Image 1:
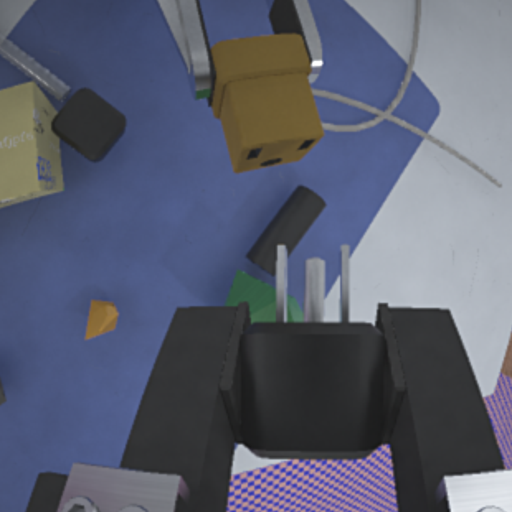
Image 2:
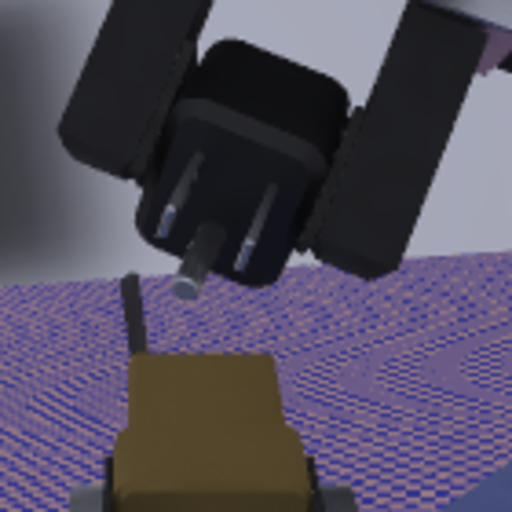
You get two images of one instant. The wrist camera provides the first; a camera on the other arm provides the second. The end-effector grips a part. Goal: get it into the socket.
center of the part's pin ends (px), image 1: (313, 253)
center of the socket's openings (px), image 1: (276, 155)
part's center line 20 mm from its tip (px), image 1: (313, 344)
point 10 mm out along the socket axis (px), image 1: (286, 192)
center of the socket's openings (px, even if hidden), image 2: (200, 418)
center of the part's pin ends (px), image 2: (195, 264)
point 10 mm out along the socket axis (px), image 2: (197, 376)
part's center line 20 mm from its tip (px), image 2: (229, 191)
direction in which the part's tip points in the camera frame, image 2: [-0.31, 0.52, -0.79]
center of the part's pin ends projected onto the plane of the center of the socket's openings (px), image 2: (202, 360)
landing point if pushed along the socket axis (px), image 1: (284, 142)
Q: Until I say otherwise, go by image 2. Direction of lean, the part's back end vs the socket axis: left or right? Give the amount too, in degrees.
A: 19° right
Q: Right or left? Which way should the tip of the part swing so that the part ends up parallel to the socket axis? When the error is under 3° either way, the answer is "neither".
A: right
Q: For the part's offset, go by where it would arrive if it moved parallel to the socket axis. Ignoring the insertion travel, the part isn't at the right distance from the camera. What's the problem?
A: It's too close to the camera.
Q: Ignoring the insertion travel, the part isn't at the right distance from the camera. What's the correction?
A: Move it farther from the camera.
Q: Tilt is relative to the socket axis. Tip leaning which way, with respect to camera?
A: Away from the camera.
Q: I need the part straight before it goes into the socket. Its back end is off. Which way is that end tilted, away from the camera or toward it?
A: Toward the camera.
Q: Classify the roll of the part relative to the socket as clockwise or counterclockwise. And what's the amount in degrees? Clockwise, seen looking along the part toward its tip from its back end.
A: 17° counterclockwise
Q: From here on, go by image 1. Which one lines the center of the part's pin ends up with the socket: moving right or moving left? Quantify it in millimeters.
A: 2.6 mm left
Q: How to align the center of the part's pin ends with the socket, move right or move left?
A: left
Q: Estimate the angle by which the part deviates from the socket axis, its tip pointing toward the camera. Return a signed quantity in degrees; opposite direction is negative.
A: -15
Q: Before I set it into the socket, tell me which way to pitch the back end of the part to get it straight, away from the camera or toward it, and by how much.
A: Away from the camera by 15°
